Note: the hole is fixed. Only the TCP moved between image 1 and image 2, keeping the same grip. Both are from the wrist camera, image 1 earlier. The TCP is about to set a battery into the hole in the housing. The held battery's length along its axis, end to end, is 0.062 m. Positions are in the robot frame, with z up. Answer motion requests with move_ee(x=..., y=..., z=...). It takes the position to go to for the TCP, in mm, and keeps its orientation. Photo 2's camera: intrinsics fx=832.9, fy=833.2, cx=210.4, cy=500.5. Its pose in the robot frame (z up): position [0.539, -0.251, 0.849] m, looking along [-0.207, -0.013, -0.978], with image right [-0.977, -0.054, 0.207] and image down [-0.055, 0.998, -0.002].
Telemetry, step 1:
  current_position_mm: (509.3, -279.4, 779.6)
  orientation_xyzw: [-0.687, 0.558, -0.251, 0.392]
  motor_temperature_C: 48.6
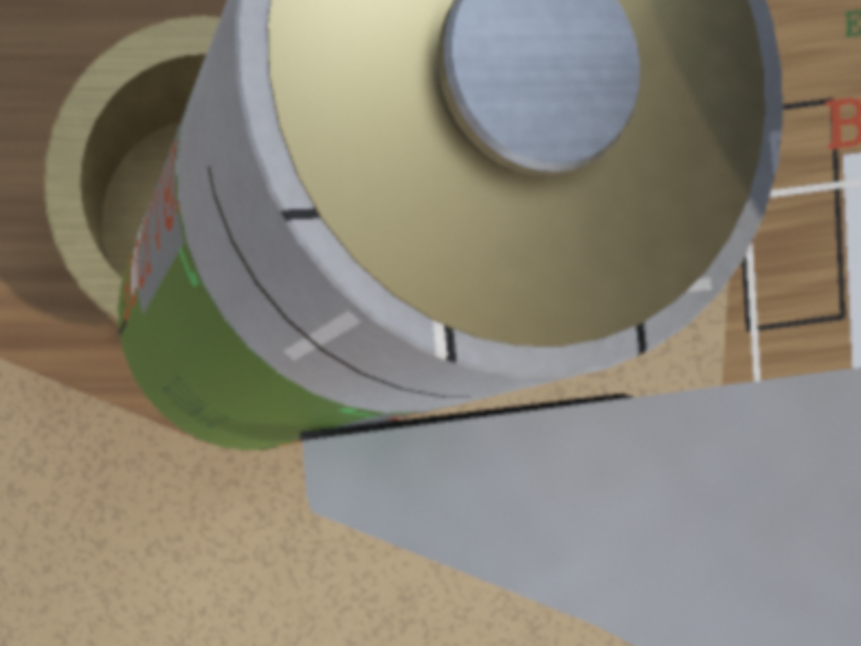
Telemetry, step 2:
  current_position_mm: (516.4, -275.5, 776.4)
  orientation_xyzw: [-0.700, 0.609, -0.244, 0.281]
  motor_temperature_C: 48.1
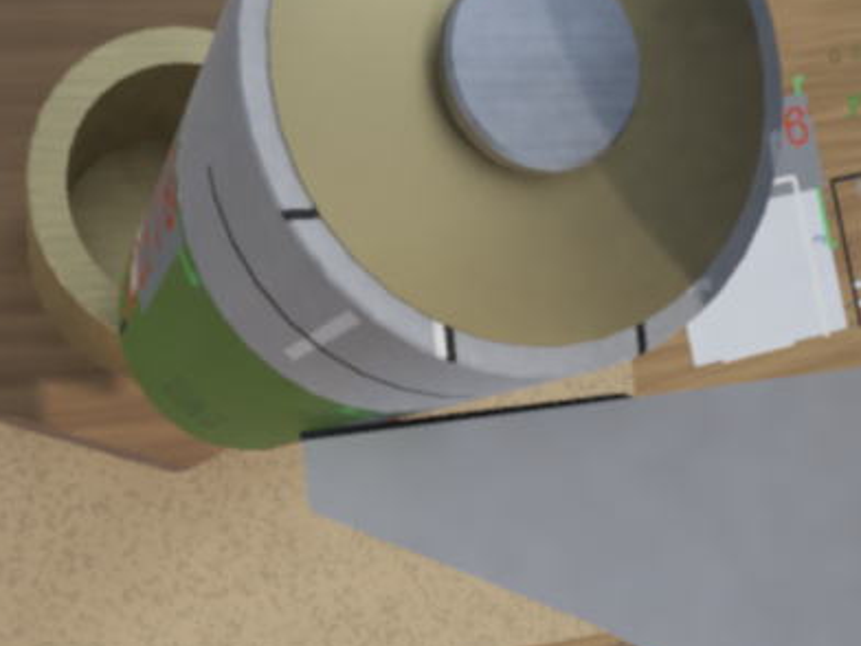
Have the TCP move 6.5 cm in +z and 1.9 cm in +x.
move_ee(x=535.4, y=-275.5, z=841.4)

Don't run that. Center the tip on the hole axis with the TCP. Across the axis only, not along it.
move_ee(x=522.9, y=-293.7, z=776.4)
